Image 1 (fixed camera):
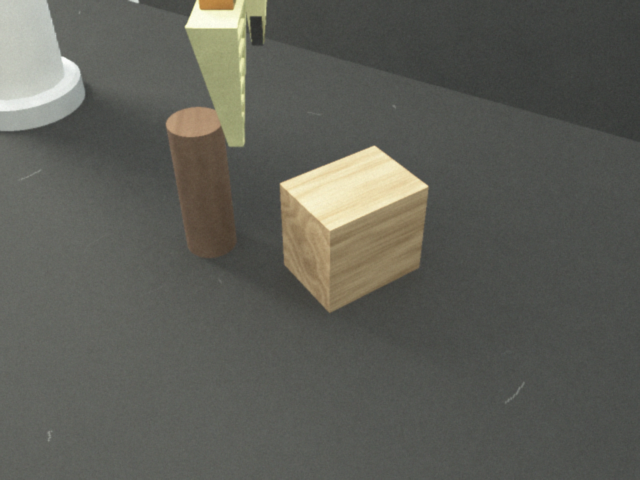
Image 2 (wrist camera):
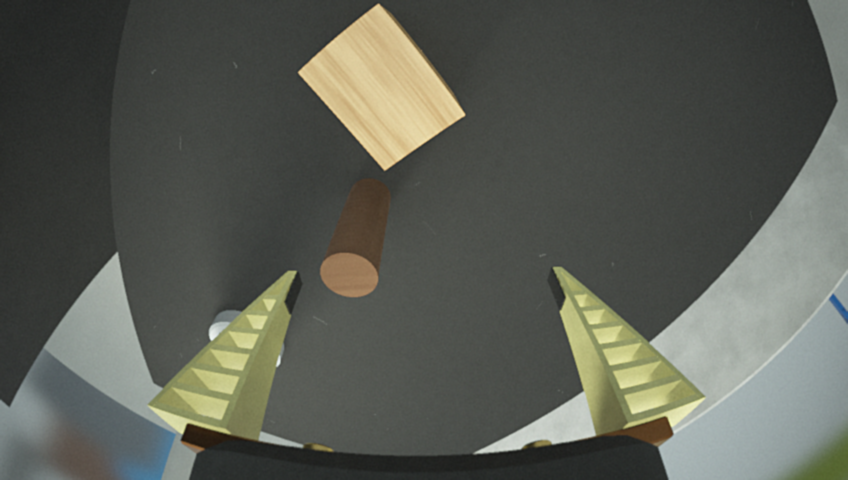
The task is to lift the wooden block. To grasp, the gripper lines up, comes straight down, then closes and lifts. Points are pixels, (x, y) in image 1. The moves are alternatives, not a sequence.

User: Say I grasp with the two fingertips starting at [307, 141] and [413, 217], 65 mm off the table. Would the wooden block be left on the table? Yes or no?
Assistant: Yes

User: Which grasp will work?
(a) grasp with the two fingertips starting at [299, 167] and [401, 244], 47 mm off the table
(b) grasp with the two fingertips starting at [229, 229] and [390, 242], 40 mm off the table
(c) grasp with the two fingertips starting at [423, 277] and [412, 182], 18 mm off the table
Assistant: (a)

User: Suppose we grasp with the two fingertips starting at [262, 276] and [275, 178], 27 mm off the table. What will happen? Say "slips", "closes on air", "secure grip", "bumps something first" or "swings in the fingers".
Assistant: closes on air

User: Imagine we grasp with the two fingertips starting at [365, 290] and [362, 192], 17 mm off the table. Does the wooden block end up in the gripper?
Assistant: Yes

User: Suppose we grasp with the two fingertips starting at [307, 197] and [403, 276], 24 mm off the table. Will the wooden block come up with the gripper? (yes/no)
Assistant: yes

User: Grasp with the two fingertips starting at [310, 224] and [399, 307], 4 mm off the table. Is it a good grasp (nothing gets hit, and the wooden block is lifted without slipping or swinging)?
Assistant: Yes
